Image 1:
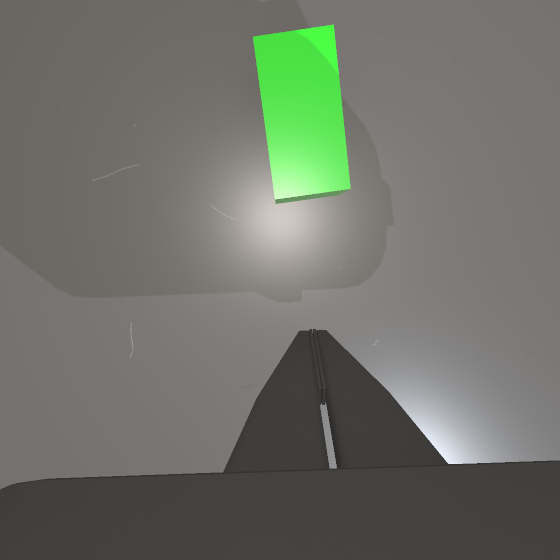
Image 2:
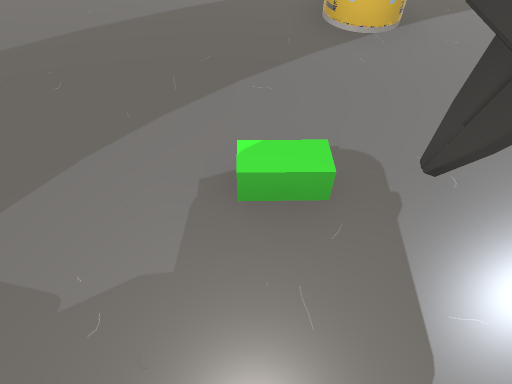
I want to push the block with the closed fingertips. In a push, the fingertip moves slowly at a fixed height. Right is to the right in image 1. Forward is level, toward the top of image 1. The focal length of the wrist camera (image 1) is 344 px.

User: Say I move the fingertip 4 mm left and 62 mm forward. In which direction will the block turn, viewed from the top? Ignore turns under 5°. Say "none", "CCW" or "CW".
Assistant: none

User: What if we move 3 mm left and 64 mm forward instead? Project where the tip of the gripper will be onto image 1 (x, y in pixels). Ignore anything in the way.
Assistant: (306, 143)
